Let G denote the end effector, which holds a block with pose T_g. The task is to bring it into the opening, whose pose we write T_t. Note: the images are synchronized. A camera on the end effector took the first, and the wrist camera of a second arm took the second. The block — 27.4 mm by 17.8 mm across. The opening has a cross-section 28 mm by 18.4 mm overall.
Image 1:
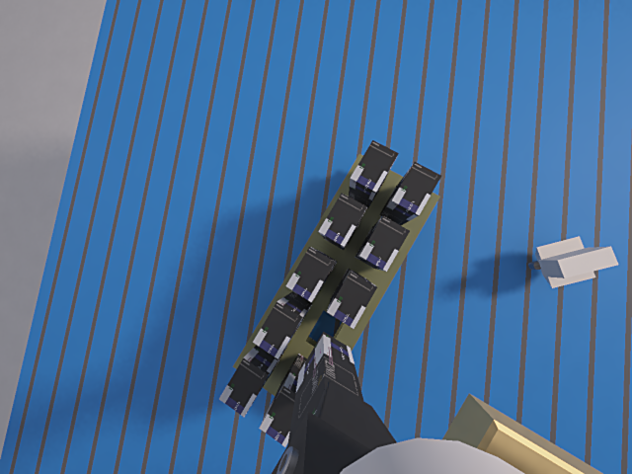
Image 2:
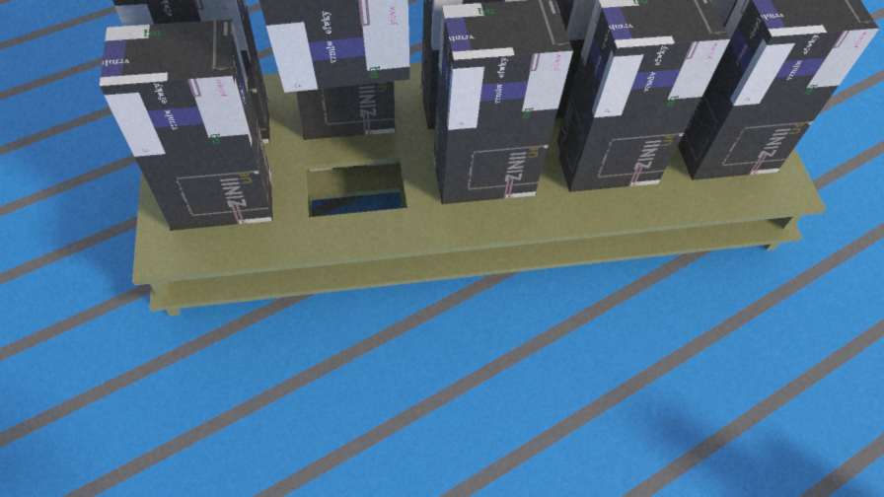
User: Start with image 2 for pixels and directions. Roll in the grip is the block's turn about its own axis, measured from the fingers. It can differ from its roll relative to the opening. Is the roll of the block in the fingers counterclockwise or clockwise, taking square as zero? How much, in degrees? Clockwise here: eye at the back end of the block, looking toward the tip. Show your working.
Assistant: Across its tip, its midline runs from [282, 60] to [405, 48]
Square in the fingers, that would run from [282, 60] to [405, 48]
So it's rolled about 0°
Answer: 0°
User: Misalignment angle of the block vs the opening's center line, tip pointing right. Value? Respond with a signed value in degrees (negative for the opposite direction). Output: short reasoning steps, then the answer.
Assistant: Tip at [344, 53]
10 mm back along its center line: [339, 22]
If it were straight, that would be at [340, 18]
The difference has a component of 1.7 px left
At about 4.76 px/mm, that's 1.7 / 4.76 = 0.4 mm
Its back end leans asin(0.4 / 10) = 2° that way, so its tip points right
Answer: 2
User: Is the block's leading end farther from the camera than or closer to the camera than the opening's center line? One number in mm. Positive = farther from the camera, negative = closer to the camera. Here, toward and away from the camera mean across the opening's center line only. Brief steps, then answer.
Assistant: Image 2: tip at [344, 53], opening at [355, 186]
Image 1: tip at [324, 360], opening at [324, 332]
Let g be the gap along the axis, d the offset away from image 2's camera, and s the offset to the right in image 2
s ≈ 0.2 mm
In image 2 it looks 29.6 mm out along the axis: 0.6 g + 0.8 d = 29.6
In image 1 it looks 3.6 mm across the axis (right is positive): -0.95 d + 0.3 s = 3.6
Solving: g = 54.3 mm, d = -3.7 mm
Answer: -3.7
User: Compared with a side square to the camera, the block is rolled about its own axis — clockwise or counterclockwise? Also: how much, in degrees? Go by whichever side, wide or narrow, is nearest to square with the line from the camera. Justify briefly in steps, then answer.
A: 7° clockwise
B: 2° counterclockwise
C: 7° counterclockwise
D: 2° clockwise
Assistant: Across its tip, its midline runs from [282, 60] to [405, 48]
Square to the camera, that would run from [282, 61] to [404, 46]
So it's rolled about 2° clockwise
Answer: D
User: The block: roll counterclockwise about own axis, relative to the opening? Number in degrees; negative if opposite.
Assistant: 0
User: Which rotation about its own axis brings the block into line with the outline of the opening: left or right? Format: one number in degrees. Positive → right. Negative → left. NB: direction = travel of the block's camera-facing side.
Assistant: 0
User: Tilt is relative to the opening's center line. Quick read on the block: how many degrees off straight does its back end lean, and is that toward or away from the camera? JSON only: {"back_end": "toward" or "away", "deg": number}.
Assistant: {"back_end": "toward", "deg": 6}
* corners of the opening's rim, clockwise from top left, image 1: [323, 310], [344, 323], [325, 355], [305, 341]
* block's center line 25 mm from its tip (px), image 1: [325, 383]
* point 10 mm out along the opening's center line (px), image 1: [323, 336]
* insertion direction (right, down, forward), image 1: [0.10, 0.11, 0.99]
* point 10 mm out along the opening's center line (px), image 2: [353, 165]
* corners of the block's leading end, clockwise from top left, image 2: [280, 29], [400, 17], [410, 79], [284, 92]
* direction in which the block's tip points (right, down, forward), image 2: [-0.02, 0.43, 0.90]
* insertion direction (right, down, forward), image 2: [-0.05, 0.52, 0.85]
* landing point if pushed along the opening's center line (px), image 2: [357, 196]
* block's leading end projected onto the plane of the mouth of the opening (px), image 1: [328, 335]
